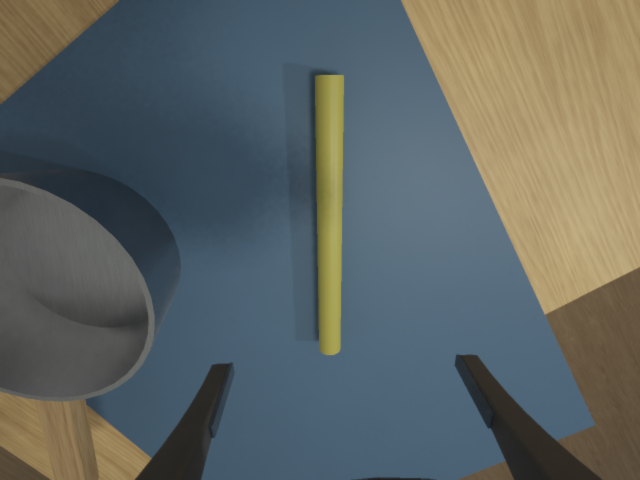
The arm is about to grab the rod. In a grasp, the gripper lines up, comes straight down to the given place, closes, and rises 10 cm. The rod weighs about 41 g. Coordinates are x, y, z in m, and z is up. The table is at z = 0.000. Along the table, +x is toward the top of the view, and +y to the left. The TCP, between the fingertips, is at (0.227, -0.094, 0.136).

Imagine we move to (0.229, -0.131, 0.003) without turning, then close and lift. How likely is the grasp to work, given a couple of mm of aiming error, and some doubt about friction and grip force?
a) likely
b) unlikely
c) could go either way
b
